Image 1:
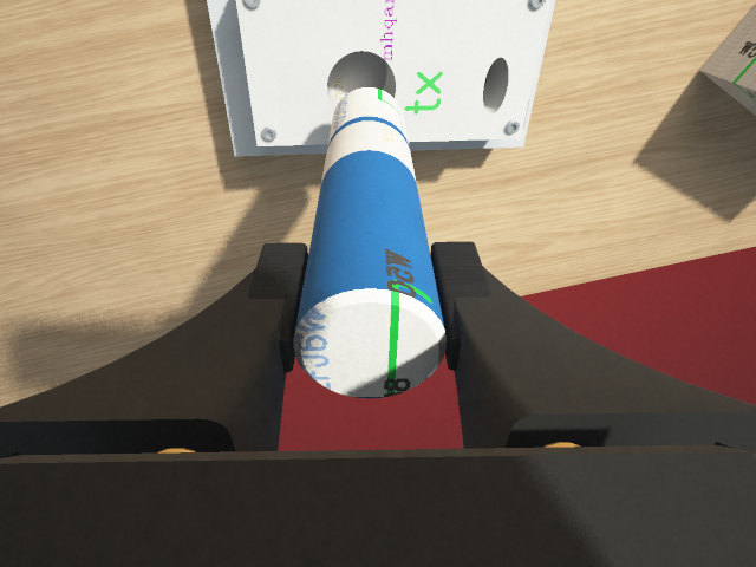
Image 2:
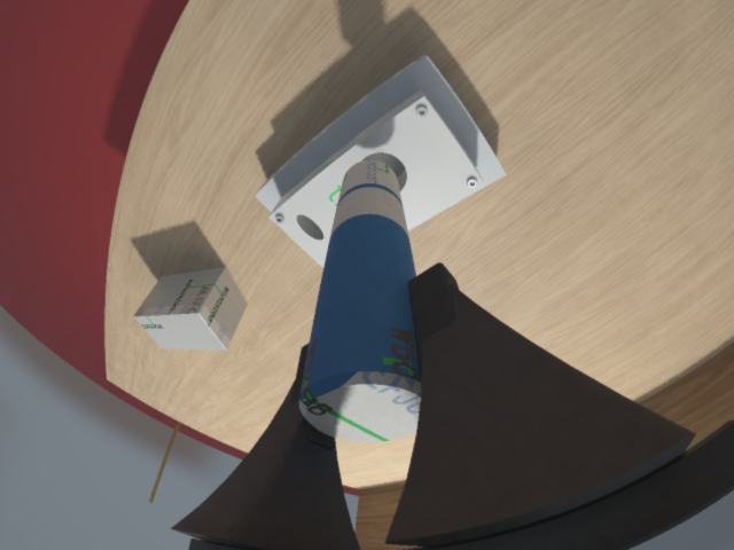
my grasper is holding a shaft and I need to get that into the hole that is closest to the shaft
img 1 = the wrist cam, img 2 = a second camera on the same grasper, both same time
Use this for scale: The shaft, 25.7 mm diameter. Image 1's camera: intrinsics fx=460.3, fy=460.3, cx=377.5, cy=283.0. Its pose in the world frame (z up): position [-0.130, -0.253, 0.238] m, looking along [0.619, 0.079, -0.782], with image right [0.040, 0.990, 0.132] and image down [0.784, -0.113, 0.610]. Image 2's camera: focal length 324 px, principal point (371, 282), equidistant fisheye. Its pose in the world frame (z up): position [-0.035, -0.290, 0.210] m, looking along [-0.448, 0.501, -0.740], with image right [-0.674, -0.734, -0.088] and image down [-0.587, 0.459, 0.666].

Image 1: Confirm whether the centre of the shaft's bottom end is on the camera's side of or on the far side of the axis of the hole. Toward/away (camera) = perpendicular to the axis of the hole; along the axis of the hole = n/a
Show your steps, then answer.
Image 1: tip at (368, 123), hole at (361, 89)
Image 2: tip at (370, 185), hole at (381, 176)
Let g be the gap along the axis, d the offset away from image 1's camera, and s the offset to the right in image 1
s ≈ -2.0 mm
In image 1 it looks 11.5 mm out along the axis: 0.28 g + 0.96 d + 0.02 s = 11.5
In image 2 it looks 4.9 mm out along the axis: 0.4 g - 0.36 d + 0.84 s = 4.9
Solving: g = 21.6 mm, d = 5.7 mm
So: Far side

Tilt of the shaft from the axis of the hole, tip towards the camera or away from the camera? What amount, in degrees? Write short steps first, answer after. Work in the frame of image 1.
Tip at (368, 123)
50 mm back along its center line: (368, 185)
If it were straight, that would be at (389, 184)
The difference has a component of 6.6 px towards the camera
At about 3.31 px/mm, that's 6.6 / 3.31 = 2.0 mm
Its tail end leans asin(2.0 / 50) = 2° that way, so its tip points away from the camera
So: Away, 2 degrees

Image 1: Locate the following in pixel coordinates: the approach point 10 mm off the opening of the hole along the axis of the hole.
(364, 96)

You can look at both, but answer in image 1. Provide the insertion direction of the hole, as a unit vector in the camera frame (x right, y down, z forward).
[-0.13, -0.61, 0.78]

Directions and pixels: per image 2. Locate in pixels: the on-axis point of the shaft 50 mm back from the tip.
(369, 239)

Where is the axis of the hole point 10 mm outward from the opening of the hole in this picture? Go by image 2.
(380, 184)

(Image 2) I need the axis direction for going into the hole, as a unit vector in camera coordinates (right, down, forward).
[0.09, -0.67, 0.74]

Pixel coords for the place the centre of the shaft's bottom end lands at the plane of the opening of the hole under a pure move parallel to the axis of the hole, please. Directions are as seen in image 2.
(374, 168)

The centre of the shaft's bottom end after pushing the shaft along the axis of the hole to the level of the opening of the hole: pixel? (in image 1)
(362, 104)
